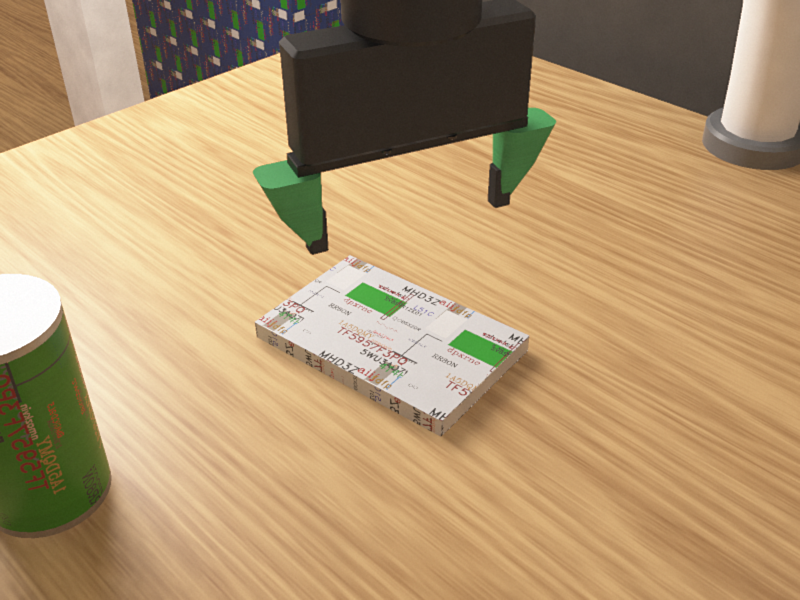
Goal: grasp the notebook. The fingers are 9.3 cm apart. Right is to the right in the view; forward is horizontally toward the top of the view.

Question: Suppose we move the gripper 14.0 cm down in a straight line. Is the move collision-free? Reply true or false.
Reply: false
